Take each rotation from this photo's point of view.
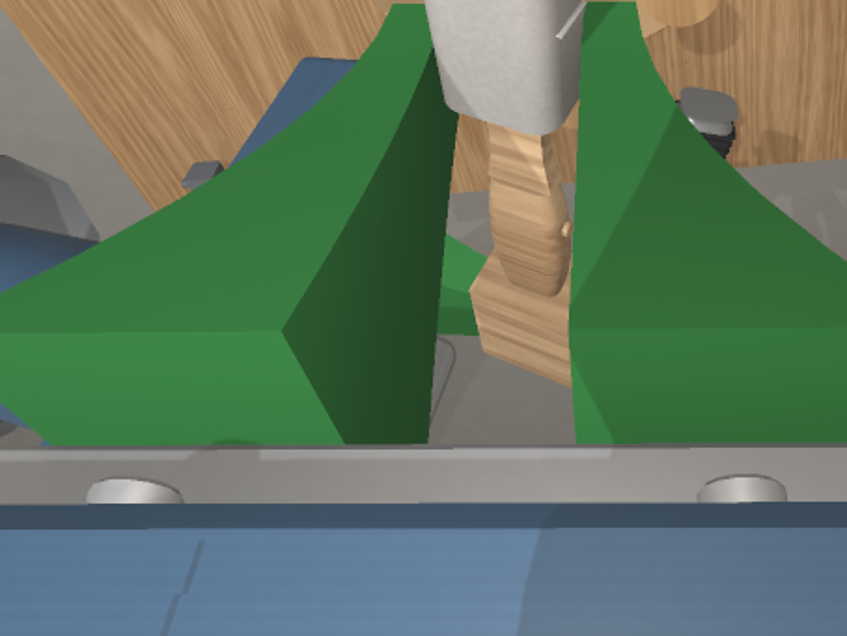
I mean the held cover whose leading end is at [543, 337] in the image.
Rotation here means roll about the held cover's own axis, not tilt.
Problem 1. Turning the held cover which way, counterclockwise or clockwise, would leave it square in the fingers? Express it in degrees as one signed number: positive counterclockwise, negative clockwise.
23
